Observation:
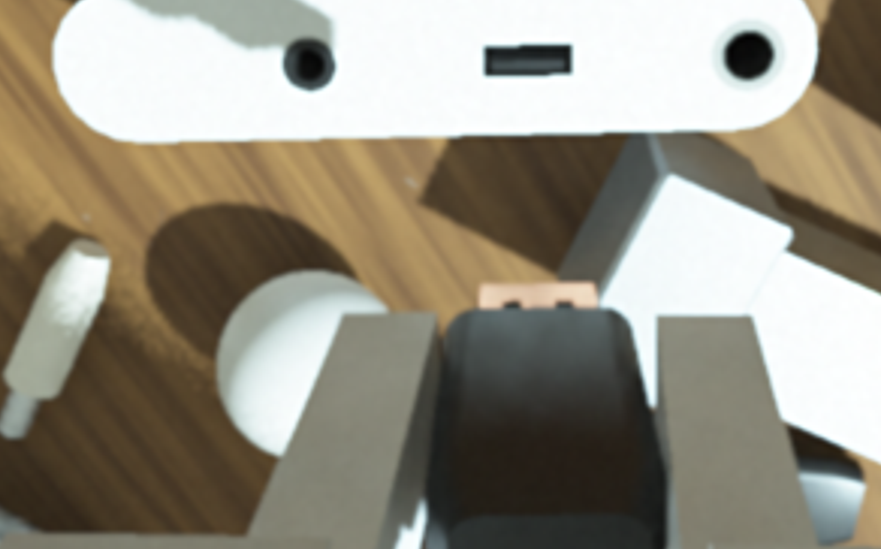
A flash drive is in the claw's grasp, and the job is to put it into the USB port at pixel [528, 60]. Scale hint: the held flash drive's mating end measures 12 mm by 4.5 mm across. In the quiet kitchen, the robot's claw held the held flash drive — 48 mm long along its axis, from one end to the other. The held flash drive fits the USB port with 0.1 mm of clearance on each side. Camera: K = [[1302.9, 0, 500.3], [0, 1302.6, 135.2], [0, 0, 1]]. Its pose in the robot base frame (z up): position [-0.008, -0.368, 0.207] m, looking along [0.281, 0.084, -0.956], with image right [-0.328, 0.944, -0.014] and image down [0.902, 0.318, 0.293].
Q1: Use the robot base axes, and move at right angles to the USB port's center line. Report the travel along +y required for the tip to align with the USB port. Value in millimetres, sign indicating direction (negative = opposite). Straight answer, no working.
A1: -6

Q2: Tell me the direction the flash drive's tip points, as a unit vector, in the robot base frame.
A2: [0.04, 0.01, -1.00]

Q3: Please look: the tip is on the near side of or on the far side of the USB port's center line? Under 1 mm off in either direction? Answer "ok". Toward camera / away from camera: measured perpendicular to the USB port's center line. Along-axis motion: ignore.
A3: Far side

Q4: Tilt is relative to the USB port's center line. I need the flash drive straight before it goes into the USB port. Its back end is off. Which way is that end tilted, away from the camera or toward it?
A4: Toward the camera.

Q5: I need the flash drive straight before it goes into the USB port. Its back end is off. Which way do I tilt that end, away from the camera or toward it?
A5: Away from the camera.

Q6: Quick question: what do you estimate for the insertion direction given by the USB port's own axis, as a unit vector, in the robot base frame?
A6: [0.00, 0.00, -1.00]

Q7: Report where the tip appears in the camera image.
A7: (537, 303)

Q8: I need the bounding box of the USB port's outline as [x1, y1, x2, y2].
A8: [480, 41, 575, 79]

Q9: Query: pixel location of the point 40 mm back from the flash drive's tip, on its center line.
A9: (546, 502)

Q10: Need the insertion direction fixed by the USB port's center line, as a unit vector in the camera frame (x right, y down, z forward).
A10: [0.01, -0.29, 0.96]

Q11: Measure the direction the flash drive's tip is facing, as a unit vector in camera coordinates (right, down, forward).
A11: [0.01, -0.25, 0.97]

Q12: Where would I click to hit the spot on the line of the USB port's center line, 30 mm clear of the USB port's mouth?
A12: (529, 125)

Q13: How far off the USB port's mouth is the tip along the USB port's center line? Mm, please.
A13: Hard to tell when looking along the axis: about 27 to 45 mm. A side view would help.
